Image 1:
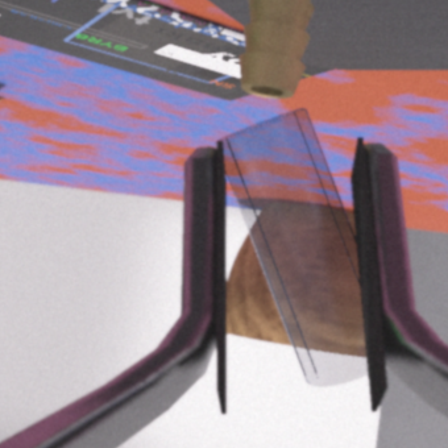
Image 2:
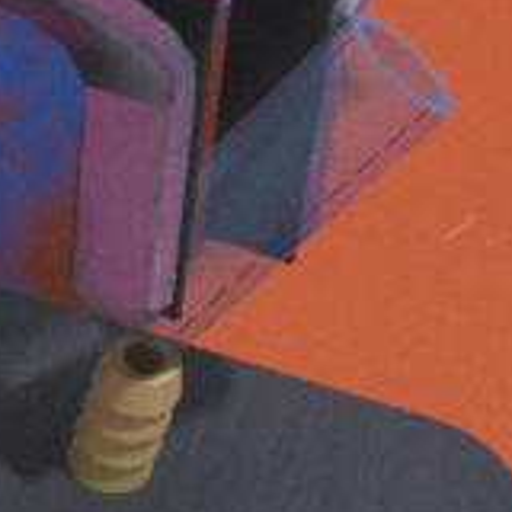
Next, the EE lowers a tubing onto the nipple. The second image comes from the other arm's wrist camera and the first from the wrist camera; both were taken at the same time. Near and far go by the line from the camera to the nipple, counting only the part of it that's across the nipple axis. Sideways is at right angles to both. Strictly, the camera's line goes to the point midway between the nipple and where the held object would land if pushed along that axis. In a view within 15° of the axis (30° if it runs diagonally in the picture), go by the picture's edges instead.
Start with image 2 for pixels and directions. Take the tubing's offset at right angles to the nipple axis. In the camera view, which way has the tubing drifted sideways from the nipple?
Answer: To the left
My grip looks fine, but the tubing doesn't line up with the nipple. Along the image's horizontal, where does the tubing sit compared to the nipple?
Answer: To the left of it.
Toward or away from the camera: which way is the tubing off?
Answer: Away from the camera
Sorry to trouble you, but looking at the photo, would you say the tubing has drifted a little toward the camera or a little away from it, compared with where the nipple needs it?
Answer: away
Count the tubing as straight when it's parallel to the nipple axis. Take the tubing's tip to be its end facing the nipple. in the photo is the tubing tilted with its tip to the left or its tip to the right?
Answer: left
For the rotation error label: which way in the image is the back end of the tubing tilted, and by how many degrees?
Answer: Right, 27.2°
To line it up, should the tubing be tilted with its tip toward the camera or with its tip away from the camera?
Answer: Tilt it 19.8° with its tip away from the camera.
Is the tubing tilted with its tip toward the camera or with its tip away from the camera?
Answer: It's tilted 19.8° with its tip toward the camera.
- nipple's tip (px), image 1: (267, 91)
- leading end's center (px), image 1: (259, 124)
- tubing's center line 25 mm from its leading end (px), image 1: (344, 345)
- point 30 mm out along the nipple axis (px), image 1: (221, 376)
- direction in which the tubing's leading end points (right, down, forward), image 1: [-0.36, -0.93, -0.04]
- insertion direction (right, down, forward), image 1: [0.16, -0.97, 0.20]
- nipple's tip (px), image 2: (145, 357)
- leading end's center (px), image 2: (136, 307)
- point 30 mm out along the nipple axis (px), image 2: (245, 72)
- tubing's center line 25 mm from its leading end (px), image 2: (379, 83)
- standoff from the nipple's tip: 4.2 mm
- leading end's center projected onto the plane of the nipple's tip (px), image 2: (124, 342)
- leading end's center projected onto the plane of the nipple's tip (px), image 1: (266, 85)
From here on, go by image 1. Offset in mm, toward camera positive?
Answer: 2.2 mm
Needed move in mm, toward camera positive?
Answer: -2.2 mm
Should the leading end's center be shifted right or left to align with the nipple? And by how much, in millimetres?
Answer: right, 0.2 mm
